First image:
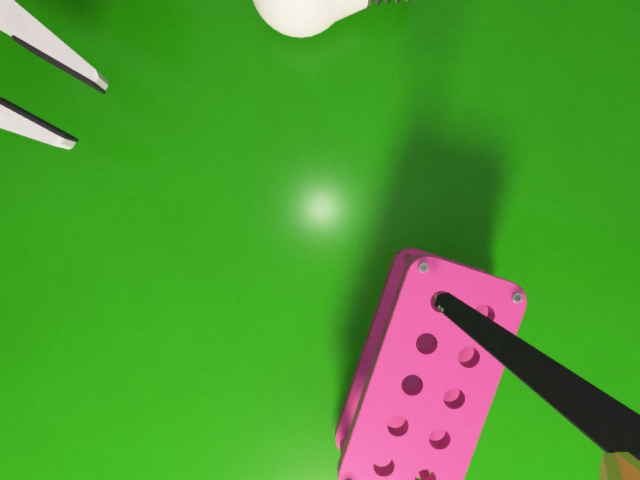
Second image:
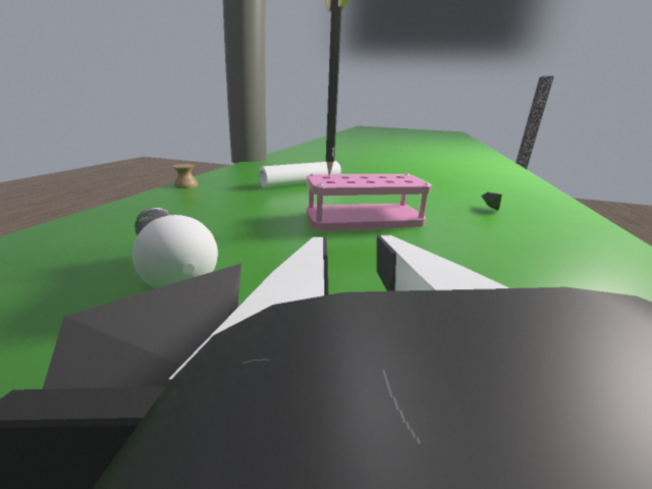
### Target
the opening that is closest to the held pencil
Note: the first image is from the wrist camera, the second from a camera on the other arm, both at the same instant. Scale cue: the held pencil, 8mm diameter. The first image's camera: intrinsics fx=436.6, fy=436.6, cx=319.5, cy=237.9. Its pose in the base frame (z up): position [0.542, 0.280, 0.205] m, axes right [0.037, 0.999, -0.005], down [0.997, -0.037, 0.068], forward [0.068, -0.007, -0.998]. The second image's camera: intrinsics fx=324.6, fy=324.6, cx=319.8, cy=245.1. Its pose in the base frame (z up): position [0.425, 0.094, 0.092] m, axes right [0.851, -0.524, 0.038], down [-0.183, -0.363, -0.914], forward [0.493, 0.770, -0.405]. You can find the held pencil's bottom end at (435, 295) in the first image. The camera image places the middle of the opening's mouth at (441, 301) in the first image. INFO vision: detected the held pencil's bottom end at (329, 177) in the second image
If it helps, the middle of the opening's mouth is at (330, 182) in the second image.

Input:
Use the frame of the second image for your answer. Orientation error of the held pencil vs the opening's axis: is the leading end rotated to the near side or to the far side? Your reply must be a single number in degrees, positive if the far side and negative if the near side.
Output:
1

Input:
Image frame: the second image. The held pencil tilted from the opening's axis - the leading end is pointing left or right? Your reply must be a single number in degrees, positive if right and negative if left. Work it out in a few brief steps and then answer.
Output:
Leading end at (329, 177)
50 mm back along its center line: (332, 114)
If it were straight, that would be at (332, 114)
The difference has a component of 0.4 px left
At about 1.27 px/mm, that's 0.4 / 1.27 = 0.3 mm
Its tail end leans asin(0.3 / 50) = 0° that way
Final answer: 0

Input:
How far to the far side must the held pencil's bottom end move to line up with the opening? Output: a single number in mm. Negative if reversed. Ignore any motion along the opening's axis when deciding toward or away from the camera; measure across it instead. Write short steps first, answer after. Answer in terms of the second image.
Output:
The second image: leading end at (329, 177), opening at (330, 182)
The first image: leading end at (435, 295), opening at (441, 301)
Let g be the gap along the axis, d the offset away from the second image's camera, and s the offset to the right in the second image
s ≈ -1.1 mm
In the second image it looks 3.7 mm out along the axis: 0.98 g + 0.22 d = 3.7
In the first image it looks -3.3 mm out along the axis: 0.33 g + 0.94 d + 0.1 s = -3.3
Solving: g = 4.9 mm, d = -5.1 mm
Final answer: 5.1
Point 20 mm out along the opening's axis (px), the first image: (456, 313)
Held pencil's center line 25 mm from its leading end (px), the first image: (453, 309)
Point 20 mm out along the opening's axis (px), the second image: (331, 158)
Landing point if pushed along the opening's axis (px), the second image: (329, 183)
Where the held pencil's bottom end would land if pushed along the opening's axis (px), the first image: (432, 292)
